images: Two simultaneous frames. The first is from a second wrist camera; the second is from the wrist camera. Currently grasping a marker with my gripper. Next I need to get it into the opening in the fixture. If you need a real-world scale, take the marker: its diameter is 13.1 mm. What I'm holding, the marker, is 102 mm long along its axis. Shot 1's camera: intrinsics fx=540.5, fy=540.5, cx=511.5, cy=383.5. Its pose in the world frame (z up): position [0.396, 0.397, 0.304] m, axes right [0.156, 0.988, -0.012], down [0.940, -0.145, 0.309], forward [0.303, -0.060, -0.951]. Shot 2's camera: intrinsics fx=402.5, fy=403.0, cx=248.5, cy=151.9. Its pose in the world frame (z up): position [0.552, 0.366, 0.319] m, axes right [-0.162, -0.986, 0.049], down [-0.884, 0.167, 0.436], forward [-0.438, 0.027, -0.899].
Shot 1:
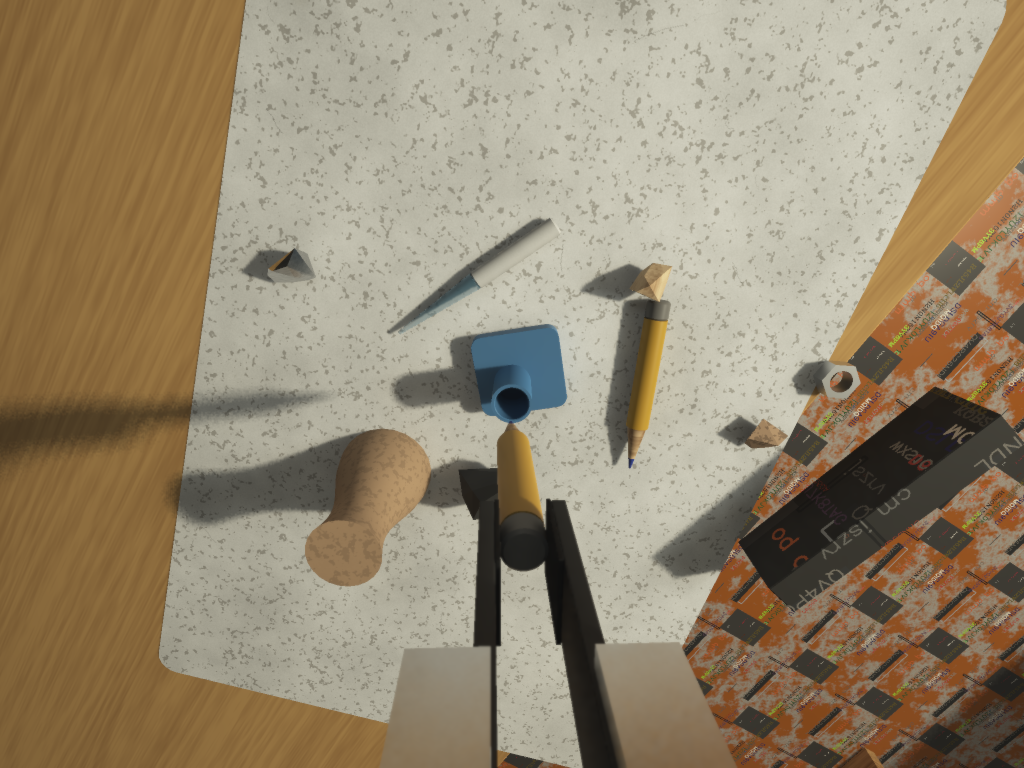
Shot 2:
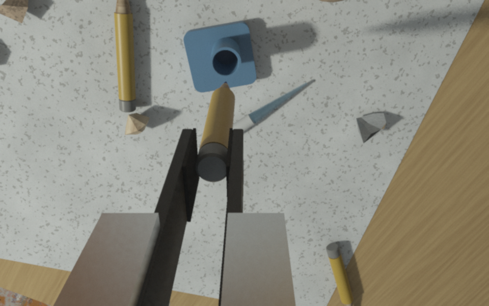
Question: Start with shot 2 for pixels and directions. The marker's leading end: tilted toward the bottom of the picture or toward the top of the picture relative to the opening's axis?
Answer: up
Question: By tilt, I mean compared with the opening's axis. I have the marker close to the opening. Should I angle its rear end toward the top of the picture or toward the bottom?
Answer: Top
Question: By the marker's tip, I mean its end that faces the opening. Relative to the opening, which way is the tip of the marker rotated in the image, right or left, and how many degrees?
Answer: Right, 2.8 degrees
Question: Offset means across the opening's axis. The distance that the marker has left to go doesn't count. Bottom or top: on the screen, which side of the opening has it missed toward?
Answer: bottom
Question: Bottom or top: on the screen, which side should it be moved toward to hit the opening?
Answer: top
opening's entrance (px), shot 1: (511,403)
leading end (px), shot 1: (510,422)
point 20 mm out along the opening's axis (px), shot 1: (511,418)
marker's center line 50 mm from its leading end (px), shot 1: (515,469)
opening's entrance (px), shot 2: (225,62)
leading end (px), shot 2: (225,82)
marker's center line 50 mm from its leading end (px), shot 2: (220,115)
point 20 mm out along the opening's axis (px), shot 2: (225,70)
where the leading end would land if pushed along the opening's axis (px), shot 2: (225,68)
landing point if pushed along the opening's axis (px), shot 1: (511,396)
